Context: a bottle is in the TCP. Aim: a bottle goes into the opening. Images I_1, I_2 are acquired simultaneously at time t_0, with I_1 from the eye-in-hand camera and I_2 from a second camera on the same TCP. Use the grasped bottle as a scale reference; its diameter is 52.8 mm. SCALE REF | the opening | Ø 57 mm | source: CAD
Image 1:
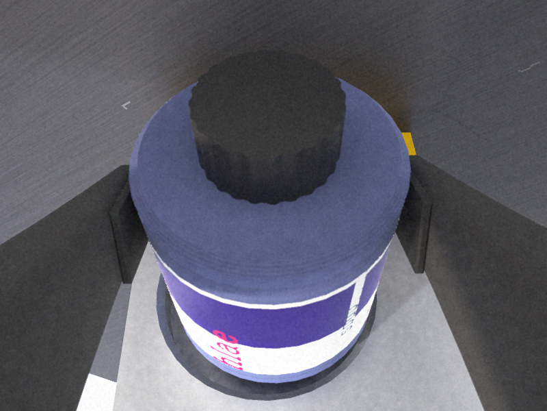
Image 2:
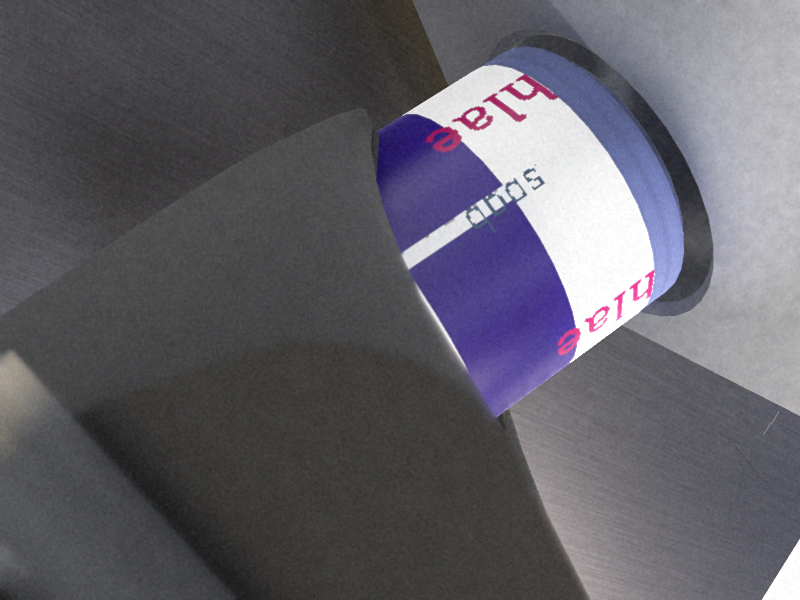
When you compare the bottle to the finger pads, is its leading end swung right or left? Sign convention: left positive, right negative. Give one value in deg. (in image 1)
0
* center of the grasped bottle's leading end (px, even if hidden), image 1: [273, 288]
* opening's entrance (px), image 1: [266, 287]
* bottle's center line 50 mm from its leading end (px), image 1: [269, 171]
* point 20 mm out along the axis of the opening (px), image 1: [264, 249]
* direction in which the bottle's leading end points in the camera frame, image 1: [0.02, 0.59, 0.80]
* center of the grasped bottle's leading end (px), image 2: [582, 173]
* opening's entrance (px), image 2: [584, 182]
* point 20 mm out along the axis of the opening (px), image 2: [500, 239]
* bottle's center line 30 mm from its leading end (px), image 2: [453, 261]
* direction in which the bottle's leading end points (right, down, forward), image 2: [0.81, -0.55, 0.19]
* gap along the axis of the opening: 0.2 mm
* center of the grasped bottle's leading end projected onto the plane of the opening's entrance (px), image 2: [582, 173]
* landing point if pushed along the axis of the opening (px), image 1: [273, 289]
